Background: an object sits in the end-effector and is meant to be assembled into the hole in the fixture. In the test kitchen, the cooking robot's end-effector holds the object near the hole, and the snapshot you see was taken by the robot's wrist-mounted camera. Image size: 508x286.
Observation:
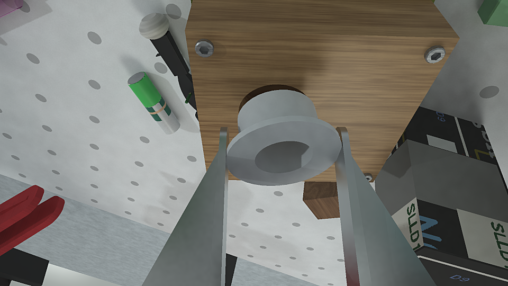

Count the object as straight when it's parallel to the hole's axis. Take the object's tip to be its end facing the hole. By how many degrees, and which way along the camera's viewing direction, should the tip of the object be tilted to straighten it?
5° away from the camera
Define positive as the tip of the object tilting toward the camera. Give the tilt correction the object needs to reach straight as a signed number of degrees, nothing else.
-5
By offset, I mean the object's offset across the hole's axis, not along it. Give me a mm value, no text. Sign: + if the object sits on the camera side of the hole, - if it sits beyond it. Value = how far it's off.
7.2
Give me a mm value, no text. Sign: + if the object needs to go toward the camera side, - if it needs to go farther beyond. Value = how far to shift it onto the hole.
-7.2
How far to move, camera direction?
7.2 mm away from the camera.
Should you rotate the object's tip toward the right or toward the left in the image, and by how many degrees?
Toward the right, 5°
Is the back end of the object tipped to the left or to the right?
right
